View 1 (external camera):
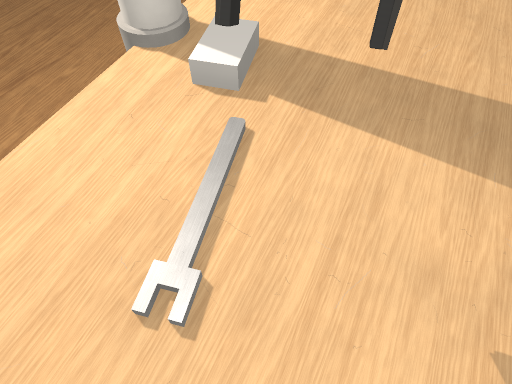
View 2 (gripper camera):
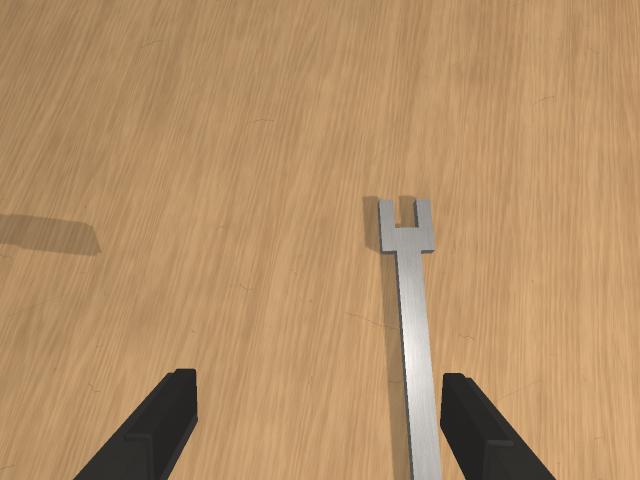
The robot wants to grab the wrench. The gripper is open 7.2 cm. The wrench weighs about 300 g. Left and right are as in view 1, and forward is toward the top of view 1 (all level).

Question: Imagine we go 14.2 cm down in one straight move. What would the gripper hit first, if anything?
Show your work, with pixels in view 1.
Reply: Path of the gripper's tip: [299, 35] to [284, 194]
Height above the table: 15.2 cm to 1.0 cm
Nothing is in the way.
Answer: Nothing
